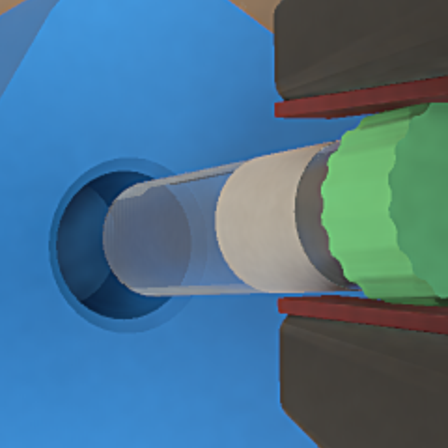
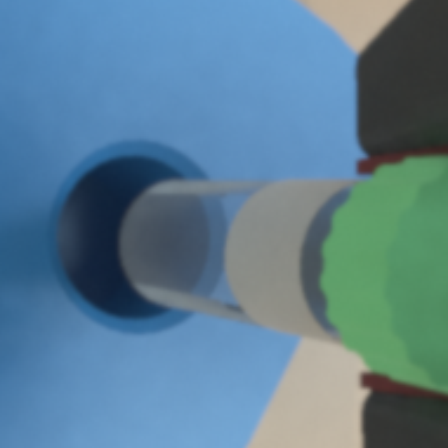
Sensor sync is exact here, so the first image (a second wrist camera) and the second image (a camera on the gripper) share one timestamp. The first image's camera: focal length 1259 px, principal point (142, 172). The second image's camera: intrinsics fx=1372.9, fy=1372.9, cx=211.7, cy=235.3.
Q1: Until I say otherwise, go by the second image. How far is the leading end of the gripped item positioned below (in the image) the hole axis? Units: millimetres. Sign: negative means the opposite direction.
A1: 0.7
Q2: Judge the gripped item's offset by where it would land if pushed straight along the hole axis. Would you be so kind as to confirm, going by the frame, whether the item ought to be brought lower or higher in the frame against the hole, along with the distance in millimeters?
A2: Higher, 0.7 mm
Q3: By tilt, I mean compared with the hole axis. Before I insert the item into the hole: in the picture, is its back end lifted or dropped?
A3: Dropped
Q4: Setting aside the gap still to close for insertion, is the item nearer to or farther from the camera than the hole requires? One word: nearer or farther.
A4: farther
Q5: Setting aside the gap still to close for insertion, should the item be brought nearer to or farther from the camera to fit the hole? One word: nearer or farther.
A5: nearer
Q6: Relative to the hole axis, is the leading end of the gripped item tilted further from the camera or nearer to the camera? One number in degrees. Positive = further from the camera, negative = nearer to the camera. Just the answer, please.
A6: 1
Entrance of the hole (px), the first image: (130, 245)
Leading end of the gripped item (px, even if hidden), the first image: (149, 239)
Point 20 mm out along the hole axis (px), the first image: (243, 250)
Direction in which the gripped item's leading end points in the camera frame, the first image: [-0.45, 0.10, 0.89]
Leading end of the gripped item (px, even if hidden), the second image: (174, 242)
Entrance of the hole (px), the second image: (140, 236)
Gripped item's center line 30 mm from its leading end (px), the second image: (377, 265)
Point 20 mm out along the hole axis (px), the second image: (254, 227)
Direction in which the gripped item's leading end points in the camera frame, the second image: [-0.41, -0.04, 0.91]
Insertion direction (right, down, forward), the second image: [-0.43, 0.03, 0.90]
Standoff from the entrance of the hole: 5.3 mm
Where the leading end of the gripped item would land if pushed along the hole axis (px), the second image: (148, 244)
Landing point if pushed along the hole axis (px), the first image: (124, 238)
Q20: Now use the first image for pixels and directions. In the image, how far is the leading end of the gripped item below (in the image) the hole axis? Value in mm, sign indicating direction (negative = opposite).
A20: -0.6
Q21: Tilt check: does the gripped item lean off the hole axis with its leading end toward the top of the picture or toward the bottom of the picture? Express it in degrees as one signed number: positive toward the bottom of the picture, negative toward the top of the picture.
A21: 4
